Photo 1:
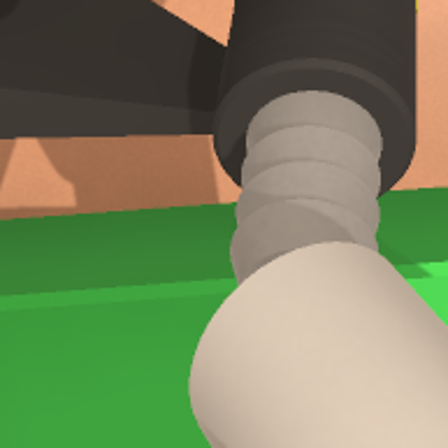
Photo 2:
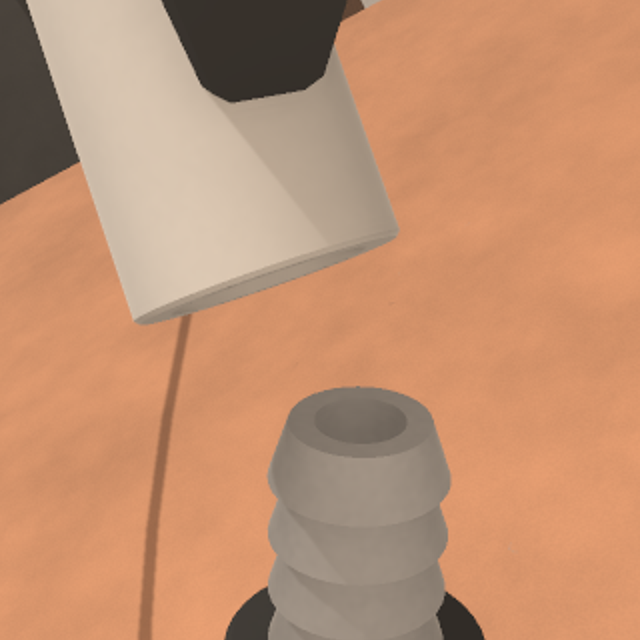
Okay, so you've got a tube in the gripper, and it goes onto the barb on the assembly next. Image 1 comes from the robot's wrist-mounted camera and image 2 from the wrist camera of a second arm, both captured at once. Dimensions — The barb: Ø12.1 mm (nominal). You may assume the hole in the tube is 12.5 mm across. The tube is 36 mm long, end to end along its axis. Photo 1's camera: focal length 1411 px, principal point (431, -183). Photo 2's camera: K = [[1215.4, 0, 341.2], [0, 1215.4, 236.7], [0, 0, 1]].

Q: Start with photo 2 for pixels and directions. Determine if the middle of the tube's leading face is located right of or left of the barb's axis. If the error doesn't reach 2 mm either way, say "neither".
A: Left

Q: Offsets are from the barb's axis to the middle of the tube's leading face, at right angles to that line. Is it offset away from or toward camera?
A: Toward

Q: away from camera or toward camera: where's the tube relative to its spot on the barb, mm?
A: toward camera, 1.4 mm

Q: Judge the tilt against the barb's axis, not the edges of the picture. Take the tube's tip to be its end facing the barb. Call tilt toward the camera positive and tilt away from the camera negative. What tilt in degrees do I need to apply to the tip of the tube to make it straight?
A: -25°

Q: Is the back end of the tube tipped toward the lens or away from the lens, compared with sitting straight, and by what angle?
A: Away from the lens, 25°
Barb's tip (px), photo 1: (301, 292)
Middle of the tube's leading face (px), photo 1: (300, 347)
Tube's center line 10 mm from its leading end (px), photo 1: (367, 438)
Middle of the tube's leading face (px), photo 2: (269, 280)
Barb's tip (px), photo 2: (360, 420)
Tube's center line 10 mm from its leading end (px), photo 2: (216, 126)
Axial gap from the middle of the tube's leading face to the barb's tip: 10.2 mm
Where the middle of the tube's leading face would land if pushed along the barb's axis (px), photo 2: (270, 430)
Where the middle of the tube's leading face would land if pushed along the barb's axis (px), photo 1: (309, 238)
